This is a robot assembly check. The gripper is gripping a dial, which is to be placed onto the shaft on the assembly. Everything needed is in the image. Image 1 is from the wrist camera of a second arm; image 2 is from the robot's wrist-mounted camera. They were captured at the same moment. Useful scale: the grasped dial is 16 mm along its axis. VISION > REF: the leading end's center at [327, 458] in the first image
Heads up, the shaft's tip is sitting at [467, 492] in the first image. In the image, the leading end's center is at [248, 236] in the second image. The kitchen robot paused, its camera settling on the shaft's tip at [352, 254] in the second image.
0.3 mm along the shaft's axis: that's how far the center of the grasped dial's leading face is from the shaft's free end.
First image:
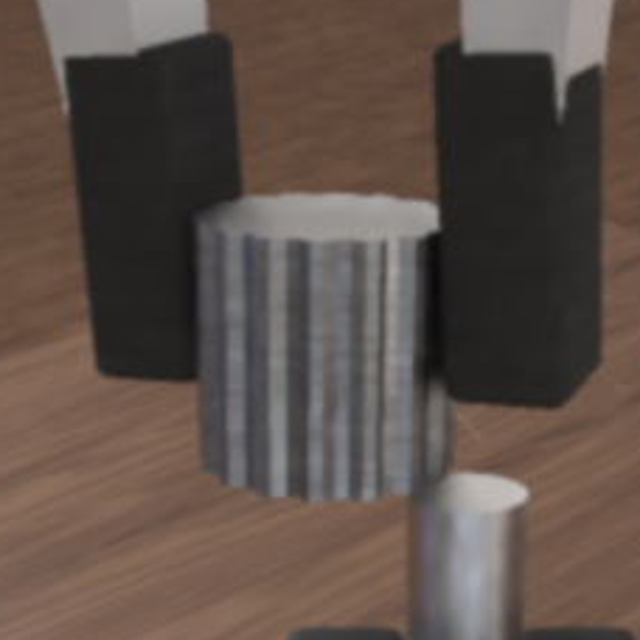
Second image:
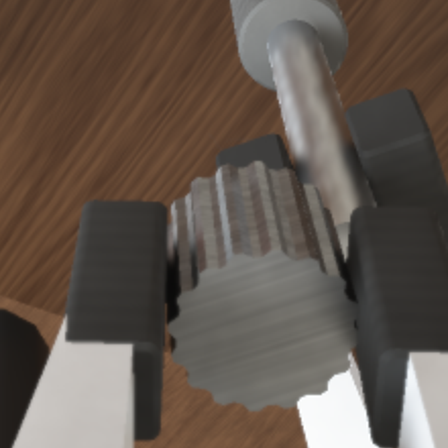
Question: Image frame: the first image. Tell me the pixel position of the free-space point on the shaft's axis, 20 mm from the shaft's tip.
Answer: [474, 162]
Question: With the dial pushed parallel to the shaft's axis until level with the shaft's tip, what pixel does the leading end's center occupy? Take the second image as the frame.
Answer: [248, 234]
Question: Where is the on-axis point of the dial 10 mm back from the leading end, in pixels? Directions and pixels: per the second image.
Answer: [258, 295]
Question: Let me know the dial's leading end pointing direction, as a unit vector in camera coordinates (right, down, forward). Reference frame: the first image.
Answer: [-0.02, 0.94, 0.33]
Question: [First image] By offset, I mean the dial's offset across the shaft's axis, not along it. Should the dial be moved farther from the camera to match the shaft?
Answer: No
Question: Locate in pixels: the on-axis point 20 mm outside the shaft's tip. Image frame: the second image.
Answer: [388, 382]
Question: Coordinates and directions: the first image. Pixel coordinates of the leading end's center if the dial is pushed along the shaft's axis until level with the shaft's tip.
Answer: [327, 463]
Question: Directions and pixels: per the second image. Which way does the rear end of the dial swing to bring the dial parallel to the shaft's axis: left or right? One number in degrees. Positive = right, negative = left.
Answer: -1
